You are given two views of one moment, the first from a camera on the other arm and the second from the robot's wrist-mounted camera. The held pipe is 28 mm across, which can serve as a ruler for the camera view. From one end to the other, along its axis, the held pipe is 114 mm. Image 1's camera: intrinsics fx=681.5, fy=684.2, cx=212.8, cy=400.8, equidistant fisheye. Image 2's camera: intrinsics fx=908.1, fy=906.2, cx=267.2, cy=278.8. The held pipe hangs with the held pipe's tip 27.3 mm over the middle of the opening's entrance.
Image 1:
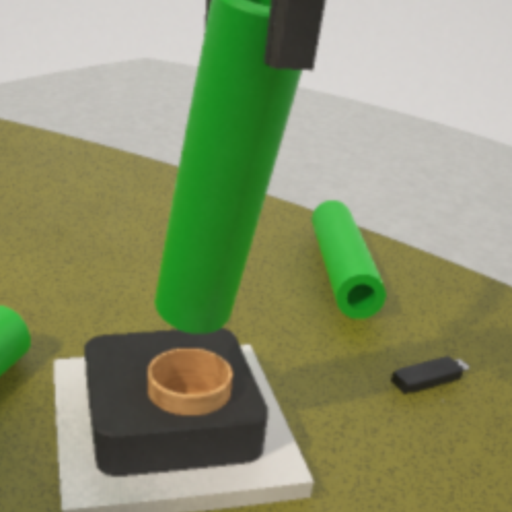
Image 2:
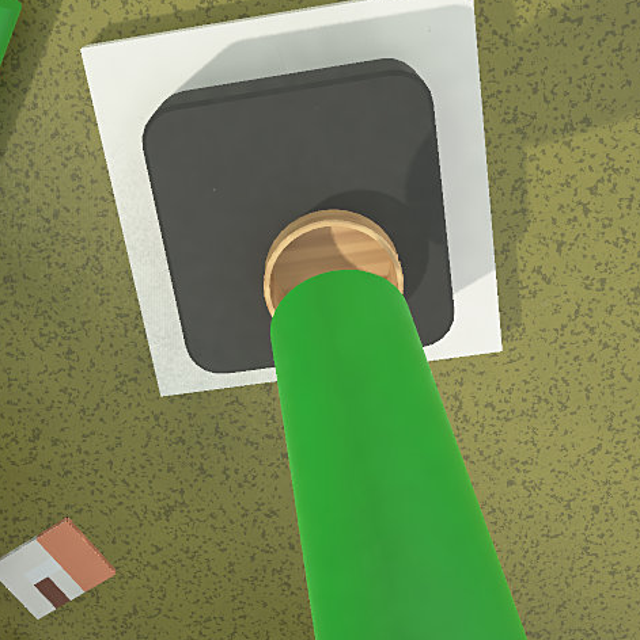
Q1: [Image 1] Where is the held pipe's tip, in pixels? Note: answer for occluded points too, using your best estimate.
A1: [193, 305]
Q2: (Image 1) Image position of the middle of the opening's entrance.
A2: [189, 371]
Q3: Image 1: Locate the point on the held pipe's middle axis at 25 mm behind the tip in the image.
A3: [205, 251]
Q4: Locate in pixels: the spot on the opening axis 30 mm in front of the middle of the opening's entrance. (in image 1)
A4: [192, 301]
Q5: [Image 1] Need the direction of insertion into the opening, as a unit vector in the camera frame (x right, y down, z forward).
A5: [-0.05, 0.79, 0.61]
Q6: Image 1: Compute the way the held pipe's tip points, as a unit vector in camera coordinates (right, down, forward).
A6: [-0.18, 0.61, 0.77]
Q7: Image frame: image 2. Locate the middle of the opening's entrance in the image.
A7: [333, 287]
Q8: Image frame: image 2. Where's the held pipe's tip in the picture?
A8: [340, 327]
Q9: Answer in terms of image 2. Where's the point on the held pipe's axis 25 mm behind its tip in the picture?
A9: [362, 414]
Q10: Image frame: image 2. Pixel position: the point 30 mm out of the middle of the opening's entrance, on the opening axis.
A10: [338, 342]
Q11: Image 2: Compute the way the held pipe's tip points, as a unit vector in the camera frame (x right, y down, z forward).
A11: [-0.09, -0.58, 0.81]
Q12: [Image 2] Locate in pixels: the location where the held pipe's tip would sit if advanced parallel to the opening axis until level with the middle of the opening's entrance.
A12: [335, 278]
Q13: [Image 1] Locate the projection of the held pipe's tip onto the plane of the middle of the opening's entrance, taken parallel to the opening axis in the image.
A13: [190, 367]
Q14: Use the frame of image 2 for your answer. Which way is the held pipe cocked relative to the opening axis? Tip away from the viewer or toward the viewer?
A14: Toward
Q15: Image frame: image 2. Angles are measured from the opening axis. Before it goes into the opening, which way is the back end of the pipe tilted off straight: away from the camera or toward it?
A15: The back end is tilted 16° away from the camera.
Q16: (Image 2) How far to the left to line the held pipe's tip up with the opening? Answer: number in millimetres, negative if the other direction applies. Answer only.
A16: +0.6
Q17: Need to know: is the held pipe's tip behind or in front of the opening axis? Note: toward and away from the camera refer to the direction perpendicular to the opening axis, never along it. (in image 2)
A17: In front
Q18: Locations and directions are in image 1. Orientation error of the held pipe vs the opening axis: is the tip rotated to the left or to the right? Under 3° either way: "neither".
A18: Left
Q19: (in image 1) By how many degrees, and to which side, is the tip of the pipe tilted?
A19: 8° to the left
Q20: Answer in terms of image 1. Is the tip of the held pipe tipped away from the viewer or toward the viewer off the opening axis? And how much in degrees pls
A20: Away, 14°
